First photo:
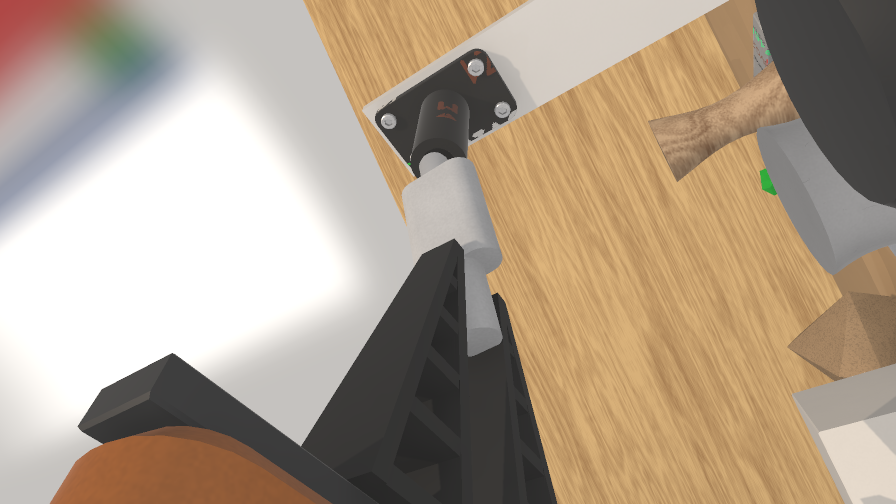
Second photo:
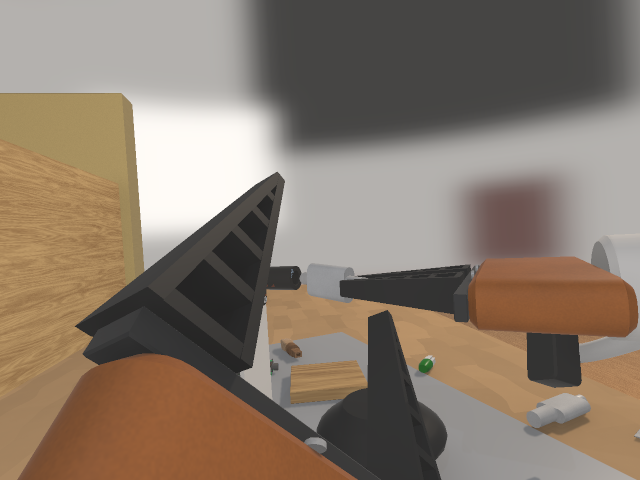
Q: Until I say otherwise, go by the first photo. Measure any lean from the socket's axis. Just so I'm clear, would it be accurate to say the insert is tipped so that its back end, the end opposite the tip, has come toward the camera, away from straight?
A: No
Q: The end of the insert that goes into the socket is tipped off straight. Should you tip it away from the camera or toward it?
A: away
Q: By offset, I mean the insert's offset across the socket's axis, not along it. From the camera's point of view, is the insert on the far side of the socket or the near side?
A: The near side
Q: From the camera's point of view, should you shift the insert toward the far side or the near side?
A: The far side
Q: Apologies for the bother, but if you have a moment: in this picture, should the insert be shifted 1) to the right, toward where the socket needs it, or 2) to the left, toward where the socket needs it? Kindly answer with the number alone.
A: 1
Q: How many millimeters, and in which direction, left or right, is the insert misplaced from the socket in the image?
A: 2 mm, left
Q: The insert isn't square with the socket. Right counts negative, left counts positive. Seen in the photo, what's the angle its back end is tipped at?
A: -14°
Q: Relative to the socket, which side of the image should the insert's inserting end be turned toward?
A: Right
